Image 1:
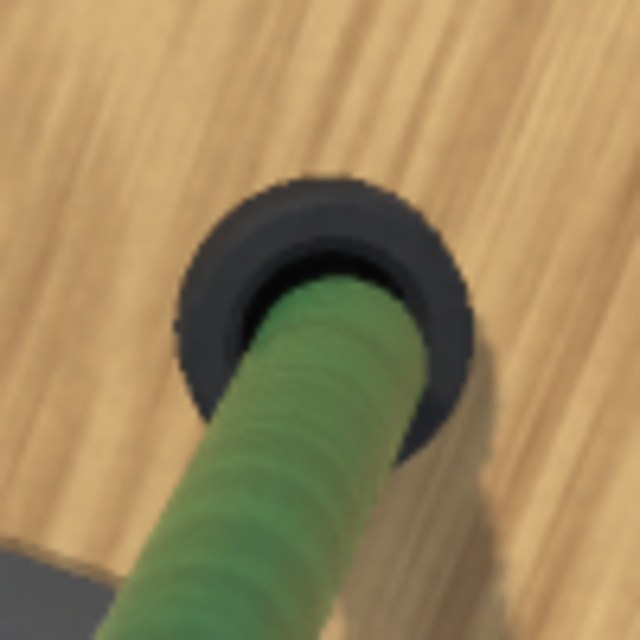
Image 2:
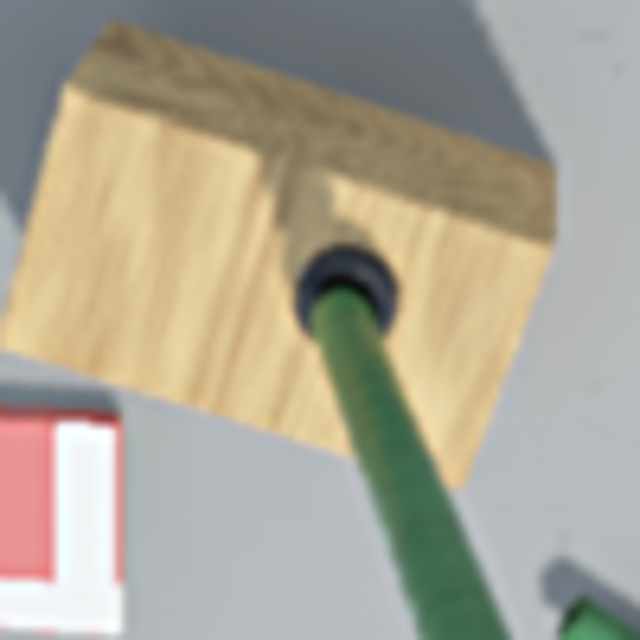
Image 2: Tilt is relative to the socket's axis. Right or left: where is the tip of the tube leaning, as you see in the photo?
left
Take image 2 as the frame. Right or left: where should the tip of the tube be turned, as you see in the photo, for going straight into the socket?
right
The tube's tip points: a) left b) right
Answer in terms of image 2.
a
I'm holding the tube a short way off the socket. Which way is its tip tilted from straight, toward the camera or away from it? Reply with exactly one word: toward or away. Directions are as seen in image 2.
away
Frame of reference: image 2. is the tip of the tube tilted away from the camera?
yes
